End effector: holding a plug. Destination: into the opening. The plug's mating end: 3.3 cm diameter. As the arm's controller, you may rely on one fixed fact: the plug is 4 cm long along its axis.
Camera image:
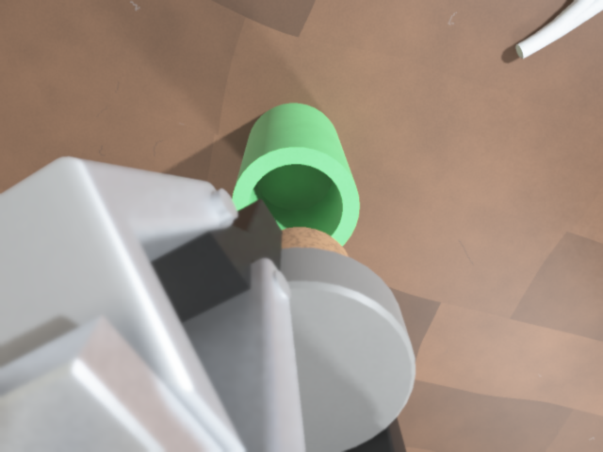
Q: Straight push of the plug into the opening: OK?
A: Yes. It's lined up and straight, so push it straight in.
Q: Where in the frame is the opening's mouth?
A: [295, 209]
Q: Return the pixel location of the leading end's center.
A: [298, 275]
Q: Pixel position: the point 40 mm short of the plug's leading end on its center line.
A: [300, 381]
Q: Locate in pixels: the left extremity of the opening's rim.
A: [248, 211]
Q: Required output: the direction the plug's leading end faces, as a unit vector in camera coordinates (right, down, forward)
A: [0.00, -0.45, 0.89]
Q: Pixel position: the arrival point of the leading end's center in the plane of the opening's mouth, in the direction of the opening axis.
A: [296, 209]
